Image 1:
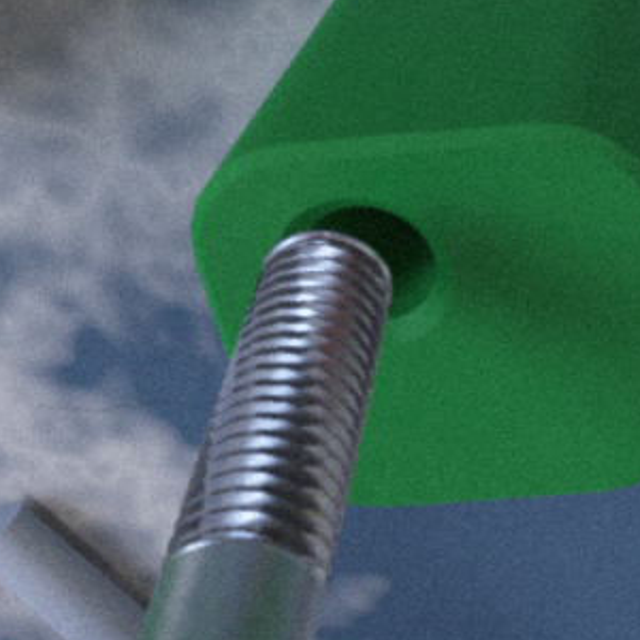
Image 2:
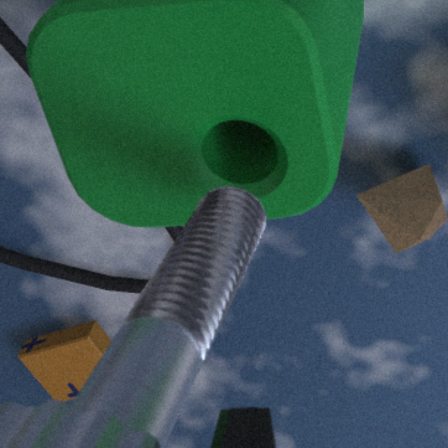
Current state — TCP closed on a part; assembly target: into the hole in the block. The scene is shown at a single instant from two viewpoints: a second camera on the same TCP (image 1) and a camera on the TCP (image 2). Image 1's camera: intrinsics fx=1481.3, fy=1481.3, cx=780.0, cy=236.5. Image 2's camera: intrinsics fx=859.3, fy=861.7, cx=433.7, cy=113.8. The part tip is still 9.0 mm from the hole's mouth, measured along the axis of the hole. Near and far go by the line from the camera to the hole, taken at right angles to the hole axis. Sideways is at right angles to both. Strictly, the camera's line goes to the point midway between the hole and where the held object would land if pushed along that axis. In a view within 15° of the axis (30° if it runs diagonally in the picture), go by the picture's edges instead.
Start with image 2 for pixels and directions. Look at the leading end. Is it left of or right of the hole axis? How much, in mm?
right, 2 mm

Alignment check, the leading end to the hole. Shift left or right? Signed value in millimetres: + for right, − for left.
-2

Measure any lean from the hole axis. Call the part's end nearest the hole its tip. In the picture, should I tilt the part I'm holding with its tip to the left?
Yes

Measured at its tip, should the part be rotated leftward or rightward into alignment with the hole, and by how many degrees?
Leftward, 6.0°

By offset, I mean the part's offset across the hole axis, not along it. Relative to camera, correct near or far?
Near

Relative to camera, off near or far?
Far

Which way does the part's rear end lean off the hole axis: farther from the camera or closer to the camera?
closer

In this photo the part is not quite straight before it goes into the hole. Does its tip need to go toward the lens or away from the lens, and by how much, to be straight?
Toward the lens, 5.7°
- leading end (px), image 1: (329, 277)
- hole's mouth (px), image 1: (364, 275)
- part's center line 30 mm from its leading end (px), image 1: (259, 529)
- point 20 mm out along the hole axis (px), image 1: (309, 396)
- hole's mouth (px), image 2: (237, 159)
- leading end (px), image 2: (233, 215)
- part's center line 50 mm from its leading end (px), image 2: (113, 434)
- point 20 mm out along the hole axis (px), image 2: (212, 231)
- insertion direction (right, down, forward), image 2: [0.00, -0.51, 0.86]
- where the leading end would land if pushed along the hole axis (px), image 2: (243, 184)
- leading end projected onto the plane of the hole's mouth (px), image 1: (353, 228)

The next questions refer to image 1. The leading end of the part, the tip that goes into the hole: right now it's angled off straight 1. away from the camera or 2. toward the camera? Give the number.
2

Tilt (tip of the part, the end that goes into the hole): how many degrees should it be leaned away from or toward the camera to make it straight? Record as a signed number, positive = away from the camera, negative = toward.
4.9°
